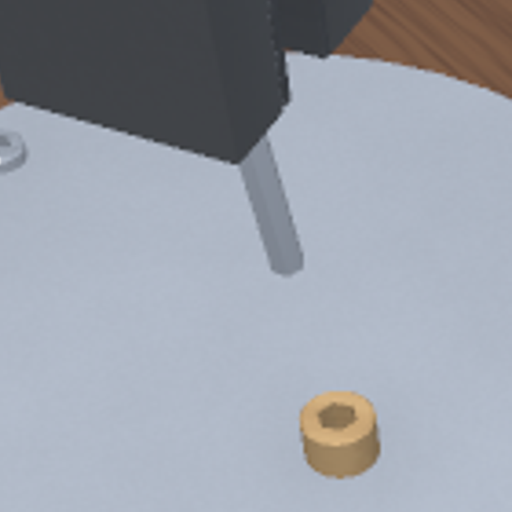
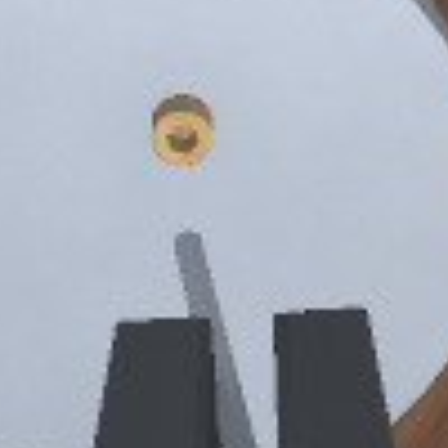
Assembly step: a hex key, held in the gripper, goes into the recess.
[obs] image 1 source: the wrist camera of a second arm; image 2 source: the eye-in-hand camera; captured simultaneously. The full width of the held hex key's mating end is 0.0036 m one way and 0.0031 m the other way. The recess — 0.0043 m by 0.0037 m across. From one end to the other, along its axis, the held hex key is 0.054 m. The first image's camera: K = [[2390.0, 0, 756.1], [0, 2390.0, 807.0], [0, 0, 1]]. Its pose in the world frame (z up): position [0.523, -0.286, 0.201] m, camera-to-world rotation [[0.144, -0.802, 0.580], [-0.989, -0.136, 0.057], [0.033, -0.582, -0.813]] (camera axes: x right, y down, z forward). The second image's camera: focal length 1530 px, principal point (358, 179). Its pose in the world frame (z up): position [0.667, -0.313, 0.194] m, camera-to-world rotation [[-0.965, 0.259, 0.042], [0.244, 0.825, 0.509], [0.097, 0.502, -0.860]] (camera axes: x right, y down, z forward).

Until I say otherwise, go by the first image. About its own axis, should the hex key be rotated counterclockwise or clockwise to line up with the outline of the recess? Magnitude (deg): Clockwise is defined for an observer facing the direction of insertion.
Unclear from this view: probably between 0.0 degrees and 35.0 degrees counterclockwise. I'd look again from closer, or from another side.

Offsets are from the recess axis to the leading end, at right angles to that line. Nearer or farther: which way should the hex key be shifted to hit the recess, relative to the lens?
Nearer

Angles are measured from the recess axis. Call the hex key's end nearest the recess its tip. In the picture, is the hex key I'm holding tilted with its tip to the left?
No

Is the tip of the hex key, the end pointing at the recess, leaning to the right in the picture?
Yes

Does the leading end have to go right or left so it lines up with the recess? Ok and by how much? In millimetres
right, 2 mm

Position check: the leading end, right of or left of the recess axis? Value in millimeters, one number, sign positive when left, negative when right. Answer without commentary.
2

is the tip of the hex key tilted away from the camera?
yes

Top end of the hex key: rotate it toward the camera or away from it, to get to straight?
Away
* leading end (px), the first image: (288, 264)
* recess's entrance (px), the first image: (337, 415)
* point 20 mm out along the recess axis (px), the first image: (314, 269)
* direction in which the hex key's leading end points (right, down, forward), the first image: [0.04, 0.48, 0.87]
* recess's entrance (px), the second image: (182, 140)
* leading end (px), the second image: (187, 241)
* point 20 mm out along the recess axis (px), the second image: (182, 222)
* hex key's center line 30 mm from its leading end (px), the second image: (227, 399)
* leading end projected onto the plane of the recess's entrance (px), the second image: (186, 158)
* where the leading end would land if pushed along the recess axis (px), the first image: (312, 410)

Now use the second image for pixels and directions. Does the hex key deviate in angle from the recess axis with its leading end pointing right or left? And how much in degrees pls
left, 7.8 degrees

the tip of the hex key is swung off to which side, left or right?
left
